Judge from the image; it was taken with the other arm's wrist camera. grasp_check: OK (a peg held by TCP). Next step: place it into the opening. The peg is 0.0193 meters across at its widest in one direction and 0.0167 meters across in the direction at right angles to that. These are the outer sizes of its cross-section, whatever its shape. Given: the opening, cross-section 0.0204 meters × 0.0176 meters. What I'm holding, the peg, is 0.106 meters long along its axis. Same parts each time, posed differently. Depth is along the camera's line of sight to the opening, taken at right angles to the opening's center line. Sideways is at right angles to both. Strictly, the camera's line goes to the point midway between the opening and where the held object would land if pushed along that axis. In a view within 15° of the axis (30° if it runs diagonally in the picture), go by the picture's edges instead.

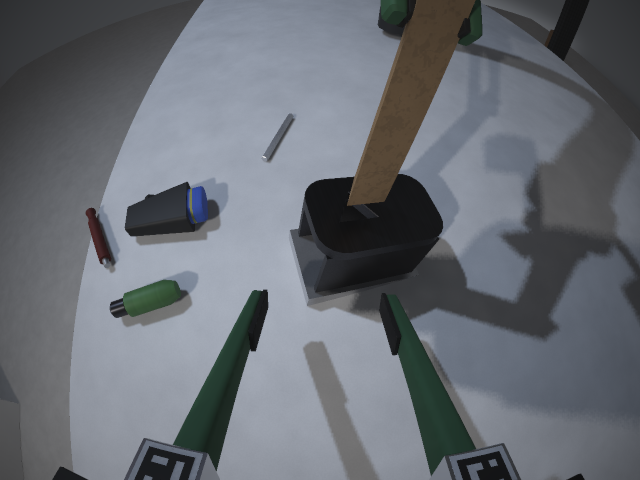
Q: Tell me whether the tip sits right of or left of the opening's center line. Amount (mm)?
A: 0 mm
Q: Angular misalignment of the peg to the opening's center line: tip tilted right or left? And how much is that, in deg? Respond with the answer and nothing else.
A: 0°
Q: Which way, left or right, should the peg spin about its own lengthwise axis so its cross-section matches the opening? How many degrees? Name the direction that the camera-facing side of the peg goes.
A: 0°
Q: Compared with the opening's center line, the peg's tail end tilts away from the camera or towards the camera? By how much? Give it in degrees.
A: 0°
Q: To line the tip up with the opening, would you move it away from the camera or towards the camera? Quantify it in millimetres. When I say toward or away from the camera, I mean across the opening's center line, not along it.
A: 0 mm
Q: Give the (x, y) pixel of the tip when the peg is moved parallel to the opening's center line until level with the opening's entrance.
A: [356, 209]
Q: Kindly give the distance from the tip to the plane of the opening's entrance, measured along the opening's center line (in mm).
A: 11 mm

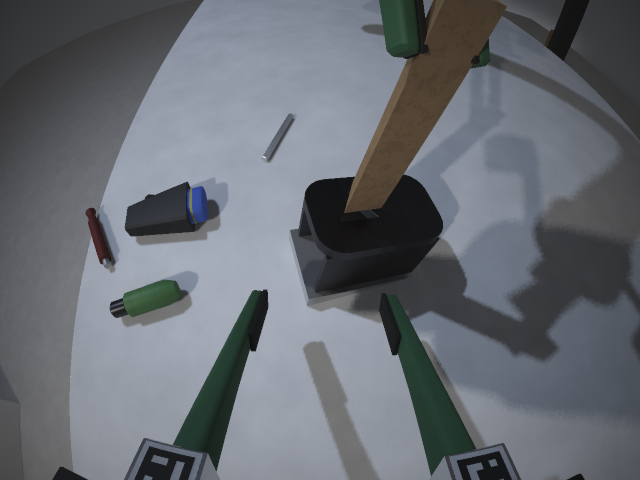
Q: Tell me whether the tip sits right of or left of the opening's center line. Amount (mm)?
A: 0 mm
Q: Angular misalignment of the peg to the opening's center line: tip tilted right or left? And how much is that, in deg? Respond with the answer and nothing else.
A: Left, 4°
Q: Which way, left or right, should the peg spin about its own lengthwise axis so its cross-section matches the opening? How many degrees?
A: 0°
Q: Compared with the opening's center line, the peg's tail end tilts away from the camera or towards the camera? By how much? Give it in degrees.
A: Towards, 8°
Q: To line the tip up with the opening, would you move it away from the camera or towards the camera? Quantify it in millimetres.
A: 0 mm
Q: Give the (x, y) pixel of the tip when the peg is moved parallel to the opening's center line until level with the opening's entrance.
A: [355, 209]
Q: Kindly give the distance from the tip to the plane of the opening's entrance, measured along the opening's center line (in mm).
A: 7 mm

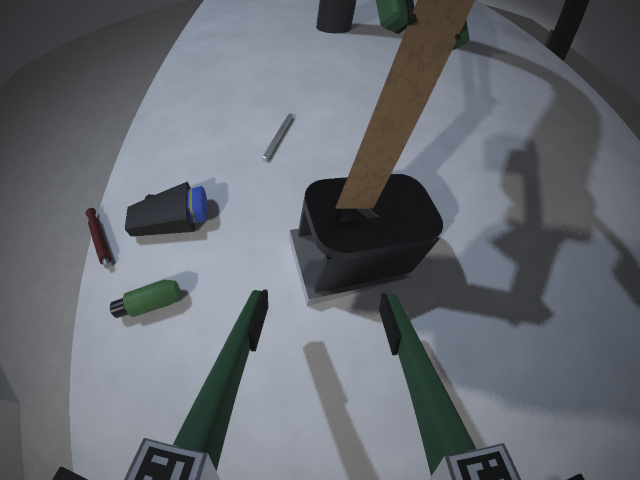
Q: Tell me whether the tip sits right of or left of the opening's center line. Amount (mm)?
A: Left, 4 mm
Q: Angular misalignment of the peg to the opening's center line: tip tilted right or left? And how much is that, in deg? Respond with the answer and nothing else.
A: Left, 3°
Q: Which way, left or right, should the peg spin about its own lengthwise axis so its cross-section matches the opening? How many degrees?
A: Right, 4°
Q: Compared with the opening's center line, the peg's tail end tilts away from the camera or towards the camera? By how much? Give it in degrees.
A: Away, 5°
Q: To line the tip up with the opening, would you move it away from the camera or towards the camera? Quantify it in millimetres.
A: Away, 2 mm
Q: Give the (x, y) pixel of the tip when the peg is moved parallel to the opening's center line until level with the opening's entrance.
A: [347, 209]
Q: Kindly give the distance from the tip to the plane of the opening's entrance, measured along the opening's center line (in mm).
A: 8 mm

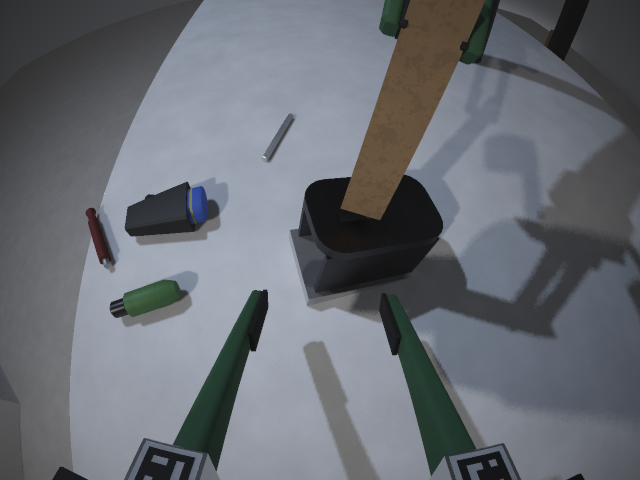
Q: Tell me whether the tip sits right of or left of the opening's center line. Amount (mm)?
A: Right, 2 mm
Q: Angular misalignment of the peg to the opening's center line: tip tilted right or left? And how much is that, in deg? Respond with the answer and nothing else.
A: 0°
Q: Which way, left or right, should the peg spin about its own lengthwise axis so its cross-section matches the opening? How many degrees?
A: Right, 29°
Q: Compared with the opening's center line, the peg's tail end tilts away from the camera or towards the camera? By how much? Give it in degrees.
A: 0°
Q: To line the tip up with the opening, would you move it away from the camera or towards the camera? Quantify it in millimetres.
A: Away, 3 mm
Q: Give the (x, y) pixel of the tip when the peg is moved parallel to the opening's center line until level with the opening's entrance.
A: [358, 214]
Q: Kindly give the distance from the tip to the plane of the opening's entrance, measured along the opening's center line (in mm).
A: 7 mm

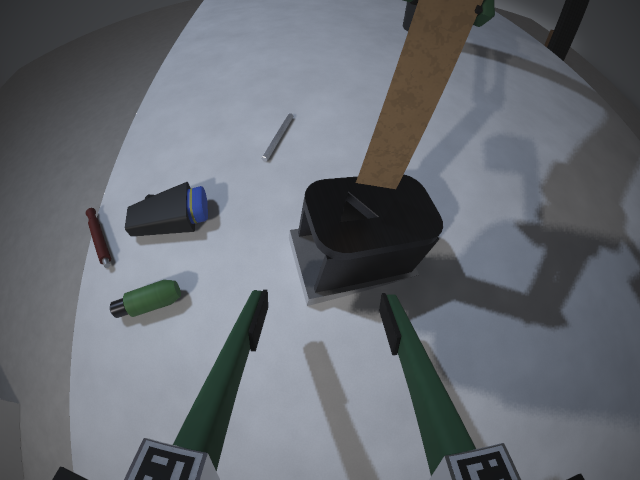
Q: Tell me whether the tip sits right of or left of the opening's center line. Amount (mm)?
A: Right, 3 mm
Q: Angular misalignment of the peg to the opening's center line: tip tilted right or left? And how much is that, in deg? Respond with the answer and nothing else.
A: 0°
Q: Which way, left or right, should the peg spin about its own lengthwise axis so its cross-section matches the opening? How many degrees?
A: Right, 18°
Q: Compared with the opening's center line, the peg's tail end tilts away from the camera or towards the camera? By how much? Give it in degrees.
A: 0°
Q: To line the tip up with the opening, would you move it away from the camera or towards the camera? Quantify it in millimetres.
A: Towards, 6 mm
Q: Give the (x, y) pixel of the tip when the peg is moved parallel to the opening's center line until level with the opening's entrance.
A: [364, 203]
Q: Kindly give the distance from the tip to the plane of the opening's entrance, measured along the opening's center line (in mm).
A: 19 mm

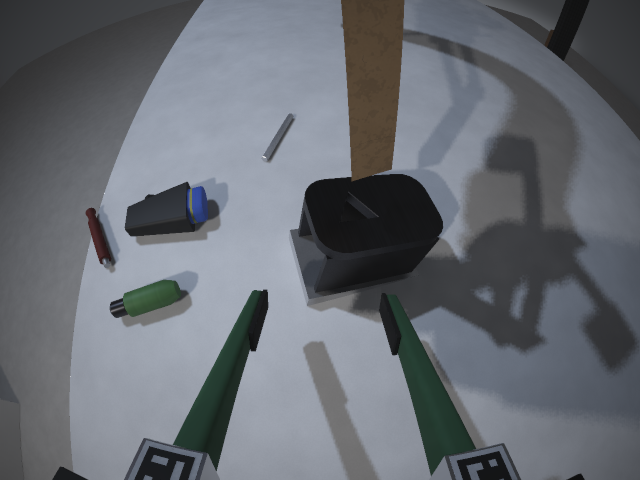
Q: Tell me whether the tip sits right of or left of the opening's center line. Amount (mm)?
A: Left, 2 mm
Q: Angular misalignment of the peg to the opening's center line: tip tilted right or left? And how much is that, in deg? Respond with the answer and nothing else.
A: Right, 13°
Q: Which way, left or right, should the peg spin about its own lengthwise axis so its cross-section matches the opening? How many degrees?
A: Left, 2°
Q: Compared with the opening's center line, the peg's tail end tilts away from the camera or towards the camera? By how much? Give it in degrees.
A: Towards, 9°
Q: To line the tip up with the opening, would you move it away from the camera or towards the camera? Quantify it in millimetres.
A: Towards, 5 mm
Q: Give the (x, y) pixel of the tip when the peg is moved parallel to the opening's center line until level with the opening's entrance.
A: [353, 201]
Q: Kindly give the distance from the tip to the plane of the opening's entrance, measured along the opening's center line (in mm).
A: 25 mm

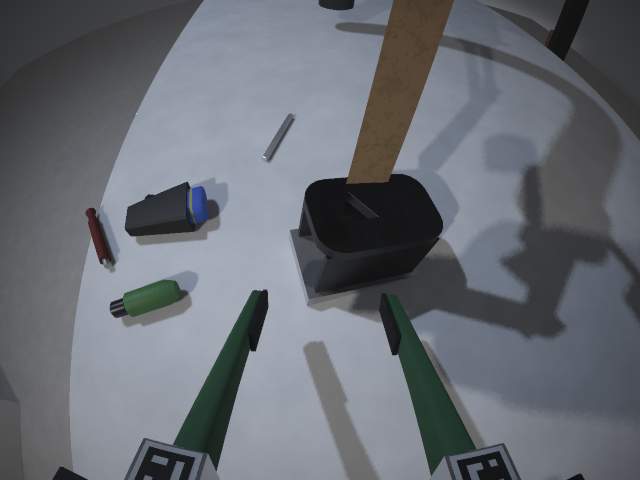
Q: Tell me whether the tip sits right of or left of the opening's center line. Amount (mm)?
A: Left, 3 mm
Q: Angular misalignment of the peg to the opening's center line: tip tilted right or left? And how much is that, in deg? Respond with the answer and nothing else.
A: Right, 2°
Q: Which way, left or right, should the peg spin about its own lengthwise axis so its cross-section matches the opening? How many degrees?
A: Right, 4°
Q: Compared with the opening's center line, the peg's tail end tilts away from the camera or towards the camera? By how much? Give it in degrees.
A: Away, 1°
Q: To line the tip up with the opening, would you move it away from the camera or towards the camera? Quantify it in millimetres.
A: Away, 1 mm
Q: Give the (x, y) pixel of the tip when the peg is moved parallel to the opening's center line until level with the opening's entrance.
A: [350, 209]
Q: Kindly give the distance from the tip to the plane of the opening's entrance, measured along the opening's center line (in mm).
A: 25 mm

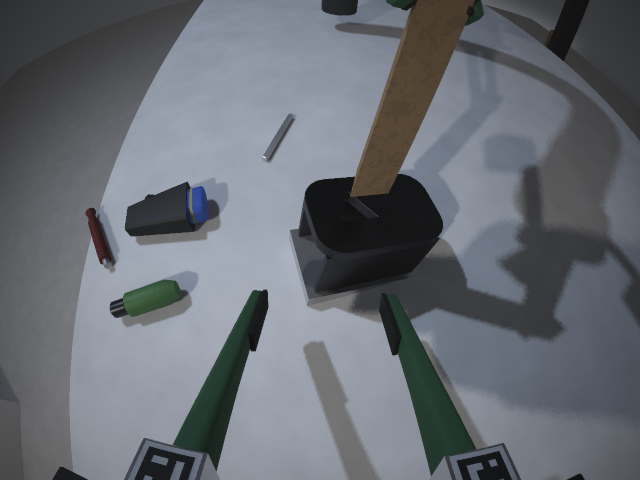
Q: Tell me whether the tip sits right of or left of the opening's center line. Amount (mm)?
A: 0 mm
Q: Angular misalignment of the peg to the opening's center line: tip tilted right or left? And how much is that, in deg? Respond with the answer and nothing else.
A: 0°
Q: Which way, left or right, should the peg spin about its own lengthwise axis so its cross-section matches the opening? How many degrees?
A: 0°
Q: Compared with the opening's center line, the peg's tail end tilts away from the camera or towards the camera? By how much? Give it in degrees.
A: 0°
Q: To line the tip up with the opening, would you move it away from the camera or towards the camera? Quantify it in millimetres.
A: 0 mm
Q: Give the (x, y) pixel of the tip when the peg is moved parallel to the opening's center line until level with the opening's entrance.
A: [355, 209]
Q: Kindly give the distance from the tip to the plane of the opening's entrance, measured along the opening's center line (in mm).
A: 18 mm
